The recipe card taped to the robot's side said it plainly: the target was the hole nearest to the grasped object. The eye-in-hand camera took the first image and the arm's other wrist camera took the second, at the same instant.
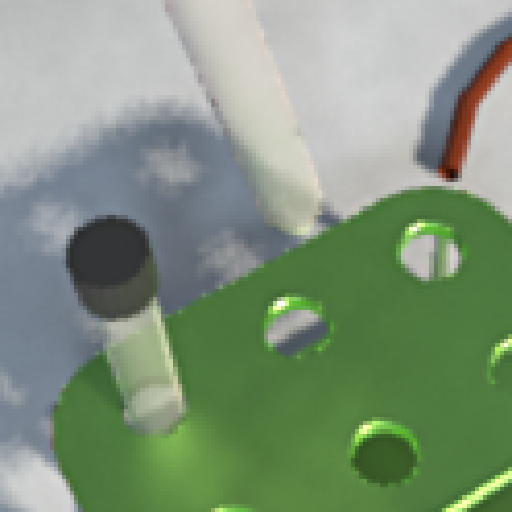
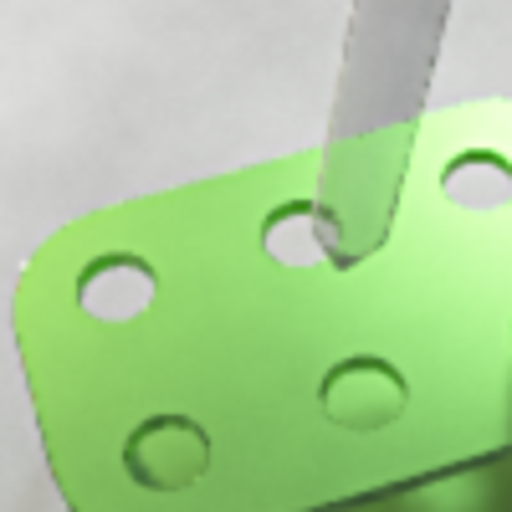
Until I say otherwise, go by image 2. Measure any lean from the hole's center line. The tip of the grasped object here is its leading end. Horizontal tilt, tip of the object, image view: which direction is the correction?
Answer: Right
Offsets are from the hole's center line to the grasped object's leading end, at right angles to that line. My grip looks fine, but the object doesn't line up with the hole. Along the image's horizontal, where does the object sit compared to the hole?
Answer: To the left of it.
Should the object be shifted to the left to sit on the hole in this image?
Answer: No
